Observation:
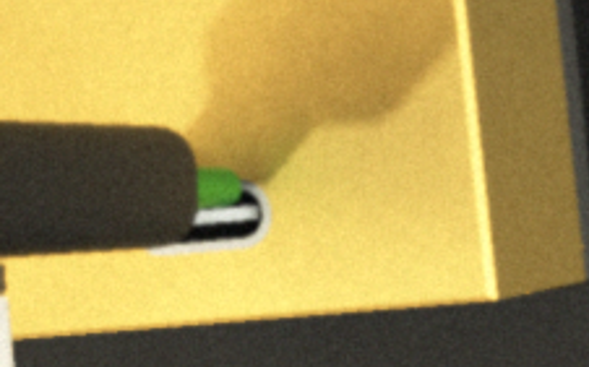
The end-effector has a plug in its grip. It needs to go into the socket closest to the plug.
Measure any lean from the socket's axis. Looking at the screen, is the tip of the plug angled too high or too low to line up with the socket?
Too low
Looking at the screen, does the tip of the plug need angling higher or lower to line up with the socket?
Higher
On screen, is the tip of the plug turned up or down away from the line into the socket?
down
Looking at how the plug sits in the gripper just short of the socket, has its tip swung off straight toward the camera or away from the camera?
Its tip has swung 4° away from the camera.
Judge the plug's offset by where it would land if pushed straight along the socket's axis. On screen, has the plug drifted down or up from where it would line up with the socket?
Up
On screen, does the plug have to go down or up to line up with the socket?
Down
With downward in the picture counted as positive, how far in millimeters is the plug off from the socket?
-2 mm
